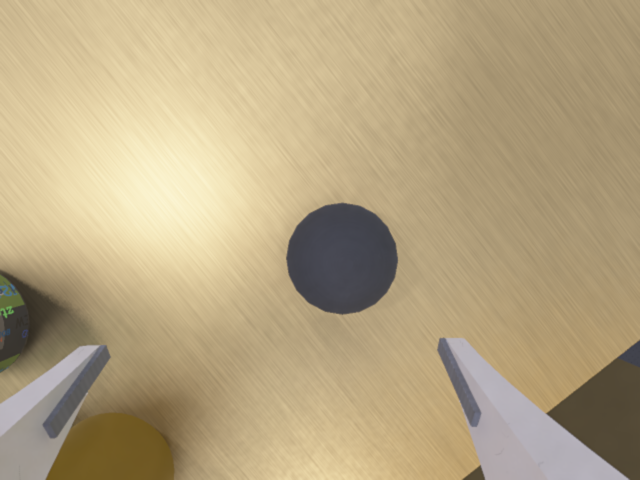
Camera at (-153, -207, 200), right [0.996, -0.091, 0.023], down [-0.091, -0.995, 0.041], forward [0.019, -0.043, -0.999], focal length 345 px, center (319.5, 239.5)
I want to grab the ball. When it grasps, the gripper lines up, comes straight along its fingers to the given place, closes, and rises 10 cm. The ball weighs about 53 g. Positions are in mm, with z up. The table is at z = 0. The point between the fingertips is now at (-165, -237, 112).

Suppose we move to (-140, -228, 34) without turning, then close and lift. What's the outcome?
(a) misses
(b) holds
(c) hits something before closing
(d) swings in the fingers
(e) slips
b

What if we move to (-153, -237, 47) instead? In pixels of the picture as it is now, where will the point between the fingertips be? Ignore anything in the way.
(317, 293)

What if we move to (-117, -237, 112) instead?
(457, 328)

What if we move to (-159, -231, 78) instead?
(300, 293)

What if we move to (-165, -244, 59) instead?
(290, 318)

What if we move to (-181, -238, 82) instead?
(237, 324)

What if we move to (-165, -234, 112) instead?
(274, 336)

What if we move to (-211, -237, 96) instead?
(128, 344)
